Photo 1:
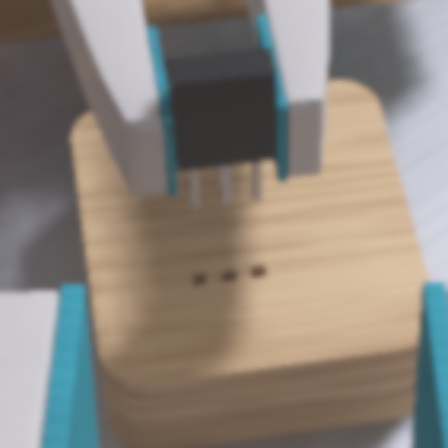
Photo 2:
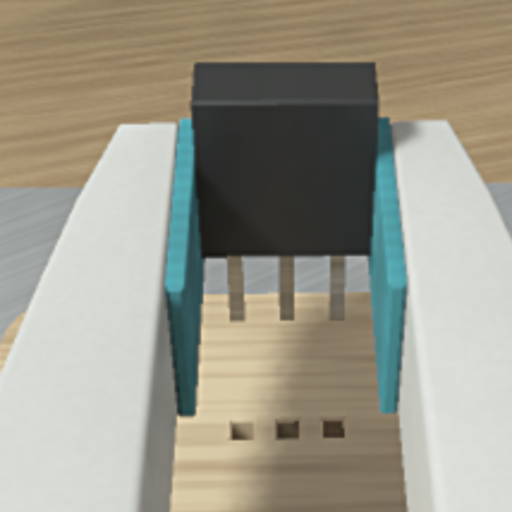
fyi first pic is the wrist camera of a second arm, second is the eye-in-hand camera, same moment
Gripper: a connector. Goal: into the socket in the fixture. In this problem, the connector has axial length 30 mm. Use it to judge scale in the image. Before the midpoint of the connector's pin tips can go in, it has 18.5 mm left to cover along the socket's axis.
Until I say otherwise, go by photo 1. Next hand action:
It's lined up and straight, so slide it straight in.
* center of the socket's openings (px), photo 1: (229, 275)
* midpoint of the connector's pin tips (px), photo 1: (226, 201)
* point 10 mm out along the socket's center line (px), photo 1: (227, 236)
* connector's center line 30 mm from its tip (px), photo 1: (220, 65)
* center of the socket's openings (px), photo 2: (288, 428)
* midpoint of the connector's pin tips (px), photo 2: (286, 315)
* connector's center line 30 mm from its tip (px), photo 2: (285, 81)
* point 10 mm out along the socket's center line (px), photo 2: (287, 370)
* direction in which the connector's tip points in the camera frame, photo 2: [-0.02, 0.77, 0.64]
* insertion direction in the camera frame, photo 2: [-0.02, 0.77, 0.64]
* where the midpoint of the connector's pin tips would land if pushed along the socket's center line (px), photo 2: (288, 428)
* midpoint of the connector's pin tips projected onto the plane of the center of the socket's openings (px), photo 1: (229, 275)
